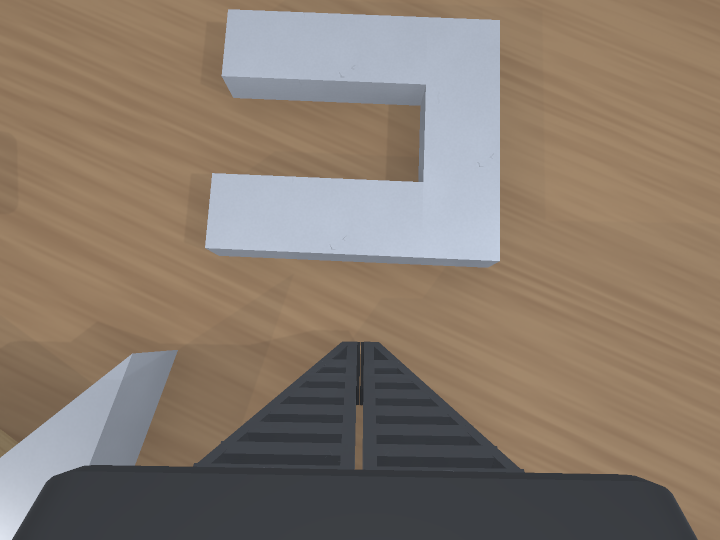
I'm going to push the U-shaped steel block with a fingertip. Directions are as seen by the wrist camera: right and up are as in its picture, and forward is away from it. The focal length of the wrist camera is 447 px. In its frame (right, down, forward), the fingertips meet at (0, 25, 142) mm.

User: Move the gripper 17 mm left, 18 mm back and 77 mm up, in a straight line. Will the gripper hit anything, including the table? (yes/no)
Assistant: no

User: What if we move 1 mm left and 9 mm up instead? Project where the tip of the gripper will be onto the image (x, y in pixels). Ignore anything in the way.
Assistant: (357, 323)

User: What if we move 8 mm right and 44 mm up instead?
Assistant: (385, 212)
